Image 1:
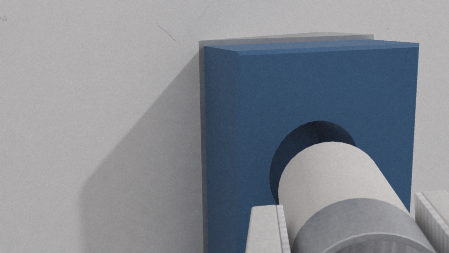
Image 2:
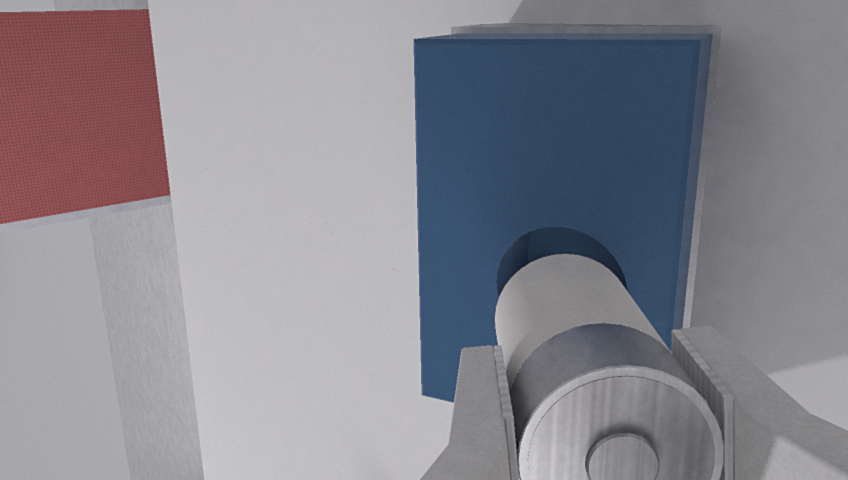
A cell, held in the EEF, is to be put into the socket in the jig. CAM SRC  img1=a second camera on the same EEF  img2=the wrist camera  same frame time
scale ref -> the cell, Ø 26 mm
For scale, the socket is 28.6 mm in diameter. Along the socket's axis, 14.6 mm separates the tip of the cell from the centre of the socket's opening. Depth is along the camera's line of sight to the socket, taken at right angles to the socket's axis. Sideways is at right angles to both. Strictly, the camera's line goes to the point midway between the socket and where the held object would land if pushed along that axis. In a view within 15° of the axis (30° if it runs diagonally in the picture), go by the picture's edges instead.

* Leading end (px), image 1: [330, 191]
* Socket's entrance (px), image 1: [315, 171]
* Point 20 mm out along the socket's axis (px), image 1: [358, 192]
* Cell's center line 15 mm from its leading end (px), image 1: [340, 216]
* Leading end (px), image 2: [562, 318]
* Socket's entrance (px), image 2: [559, 291]
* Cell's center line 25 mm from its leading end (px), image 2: [585, 374]
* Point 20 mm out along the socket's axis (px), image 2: [531, 328]
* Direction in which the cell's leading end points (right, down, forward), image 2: [0.04, -0.26, 0.97]
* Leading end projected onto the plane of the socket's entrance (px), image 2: [580, 291]
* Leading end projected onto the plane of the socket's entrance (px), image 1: [301, 175]
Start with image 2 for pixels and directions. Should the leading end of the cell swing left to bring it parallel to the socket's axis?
No
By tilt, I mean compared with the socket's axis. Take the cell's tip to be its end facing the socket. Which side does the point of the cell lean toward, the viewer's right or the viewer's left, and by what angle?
The viewer's left, 23°
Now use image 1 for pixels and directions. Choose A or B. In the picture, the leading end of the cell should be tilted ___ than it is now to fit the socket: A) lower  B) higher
A
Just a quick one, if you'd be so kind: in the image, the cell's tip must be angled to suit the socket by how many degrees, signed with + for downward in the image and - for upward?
+15°
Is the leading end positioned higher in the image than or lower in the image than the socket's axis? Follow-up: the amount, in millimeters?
Lower, 3 mm
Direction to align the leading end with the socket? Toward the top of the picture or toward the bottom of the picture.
Up
